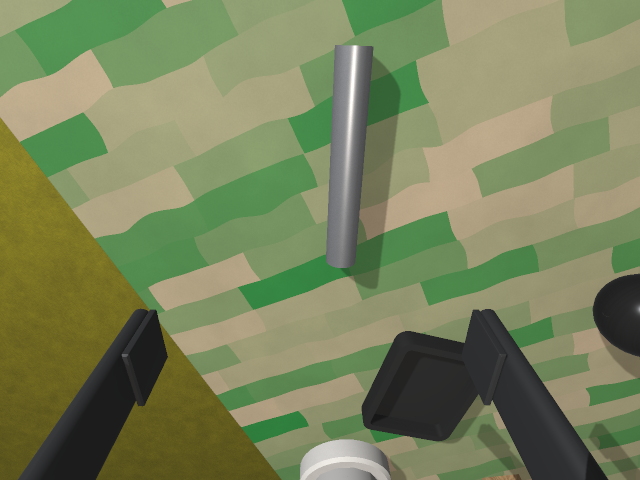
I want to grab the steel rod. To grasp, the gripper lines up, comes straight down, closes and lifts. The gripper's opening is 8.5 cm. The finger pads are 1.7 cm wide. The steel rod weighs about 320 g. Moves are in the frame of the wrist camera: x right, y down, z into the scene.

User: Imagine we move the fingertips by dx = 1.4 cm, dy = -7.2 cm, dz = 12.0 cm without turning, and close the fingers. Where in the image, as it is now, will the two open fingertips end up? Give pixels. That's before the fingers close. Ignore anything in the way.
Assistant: [270, 164] and [411, 165]

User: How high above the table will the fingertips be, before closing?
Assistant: 0.9 cm

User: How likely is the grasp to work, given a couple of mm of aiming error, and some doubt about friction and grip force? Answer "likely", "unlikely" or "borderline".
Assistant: likely
